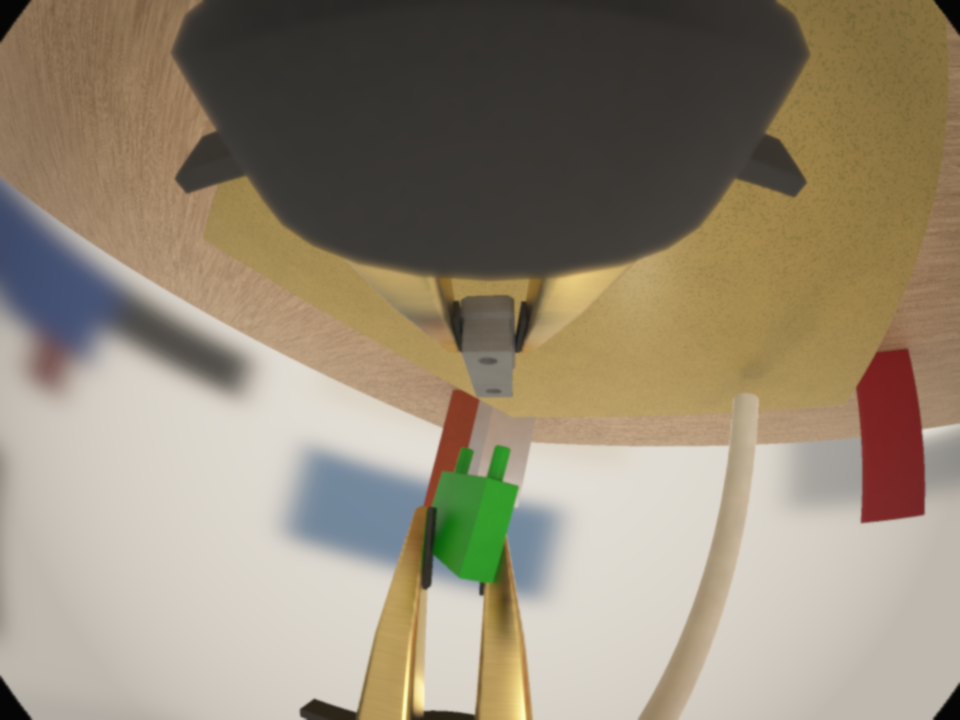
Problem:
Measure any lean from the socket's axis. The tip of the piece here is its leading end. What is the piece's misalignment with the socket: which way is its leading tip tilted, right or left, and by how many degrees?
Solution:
Right, 14 degrees
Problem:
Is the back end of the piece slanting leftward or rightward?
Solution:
It slants leftward.
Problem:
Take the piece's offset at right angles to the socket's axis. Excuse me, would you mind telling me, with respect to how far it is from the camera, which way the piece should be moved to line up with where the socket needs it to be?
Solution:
Nearer the camera
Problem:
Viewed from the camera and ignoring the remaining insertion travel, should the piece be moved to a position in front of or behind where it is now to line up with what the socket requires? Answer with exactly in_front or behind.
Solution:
in_front
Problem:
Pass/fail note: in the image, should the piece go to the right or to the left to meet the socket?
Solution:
To the right
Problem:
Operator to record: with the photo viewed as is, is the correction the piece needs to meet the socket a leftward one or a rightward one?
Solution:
Rightward
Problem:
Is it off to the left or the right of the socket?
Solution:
left
